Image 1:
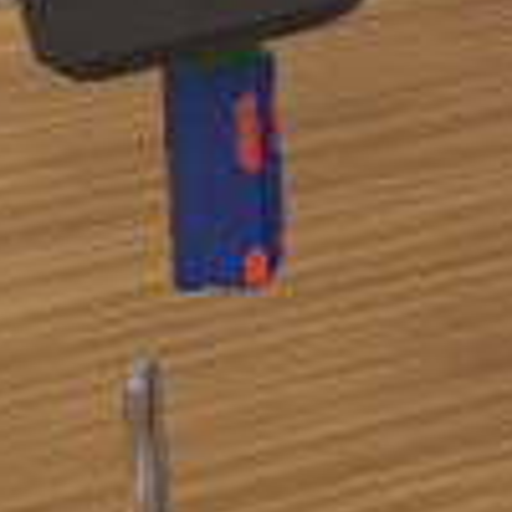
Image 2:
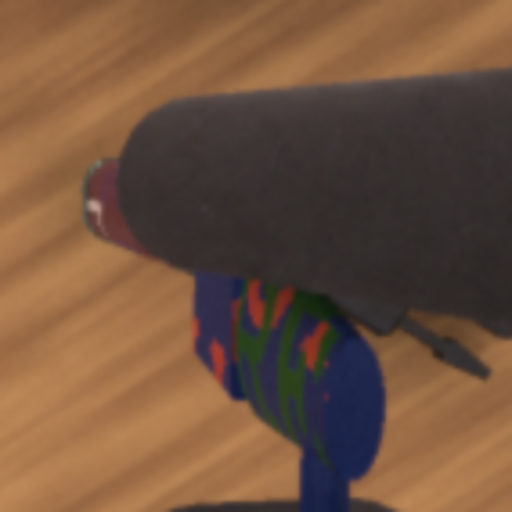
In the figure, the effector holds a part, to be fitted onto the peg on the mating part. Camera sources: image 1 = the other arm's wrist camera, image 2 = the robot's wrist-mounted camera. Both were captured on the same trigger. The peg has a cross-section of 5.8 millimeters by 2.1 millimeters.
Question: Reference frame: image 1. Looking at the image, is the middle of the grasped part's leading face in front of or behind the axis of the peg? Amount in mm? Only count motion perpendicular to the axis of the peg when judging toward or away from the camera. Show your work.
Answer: Image 1: leading end at (231, 276), peg at (139, 367)
Image 2: leading end at (232, 293), peg at (290, 237)
Let g be the gap along the axis, d the offset away from image 1's camera, and s the offset to the right in image 1
s ≈ 6.8 mm
In image 1 it looks 5.7 mm out along the axis: 0.95 g + 0.3 d = 5.7
In image 2 it looks 5.7 mm across the axis (down is positive): 0.93 d + 0.37 s = 5.7
Solving: g = 4.9 mm, d = 3.4 mm
So: Behind, 3.4 mm

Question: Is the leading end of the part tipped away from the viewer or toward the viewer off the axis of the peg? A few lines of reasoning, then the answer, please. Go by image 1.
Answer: If it were straight, the part would be seen about 74° from end-on
It's seen about 80° from end-on
Its back end leans 80 - 74 = 6° away from the viewer, so its leading end points toward the viewer
So: Toward

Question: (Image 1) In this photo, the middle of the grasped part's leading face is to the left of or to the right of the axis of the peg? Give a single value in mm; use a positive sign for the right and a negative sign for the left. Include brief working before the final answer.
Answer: Leading end at (231, 276), peg at (139, 367)
Gap along the axis ≈ 4.9 mm
Pushed straight on, it lands at (236, 343)
Its miss has a component of 98.1 px to the right
Scale that way ≈ 14.53 px/mm
Offset = 98.1 / 14.53 = 6.8 mm
So: 6.8
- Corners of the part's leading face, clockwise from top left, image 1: (195, 266), (287, 261), (268, 288), (172, 292)
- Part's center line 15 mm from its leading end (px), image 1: (218, 66)
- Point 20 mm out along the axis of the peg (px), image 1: (117, 88)
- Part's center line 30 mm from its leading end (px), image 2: (326, 383)
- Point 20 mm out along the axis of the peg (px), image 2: (354, 251)
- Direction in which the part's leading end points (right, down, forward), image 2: [0.01, -0.11, 0.99]
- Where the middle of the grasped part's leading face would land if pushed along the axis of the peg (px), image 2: (220, 288)

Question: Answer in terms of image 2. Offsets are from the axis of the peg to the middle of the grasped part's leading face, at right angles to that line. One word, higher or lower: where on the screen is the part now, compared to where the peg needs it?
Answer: lower
